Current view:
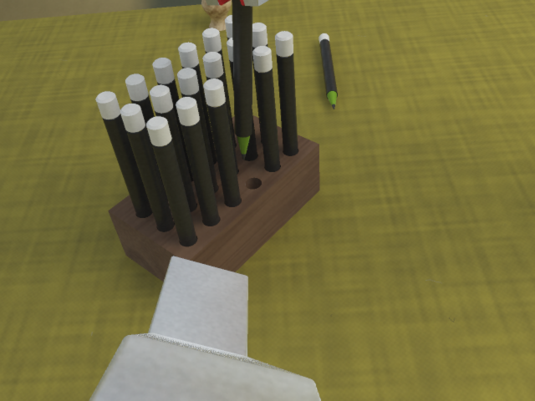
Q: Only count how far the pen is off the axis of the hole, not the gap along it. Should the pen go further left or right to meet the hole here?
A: right
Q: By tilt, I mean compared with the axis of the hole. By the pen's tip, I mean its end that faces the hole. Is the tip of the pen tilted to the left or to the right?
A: The tip is tilted to the left.
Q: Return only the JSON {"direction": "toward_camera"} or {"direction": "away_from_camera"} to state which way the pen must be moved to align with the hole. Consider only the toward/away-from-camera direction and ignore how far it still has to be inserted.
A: {"direction": "away_from_camera"}
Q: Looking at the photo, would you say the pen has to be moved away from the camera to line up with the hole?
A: Yes
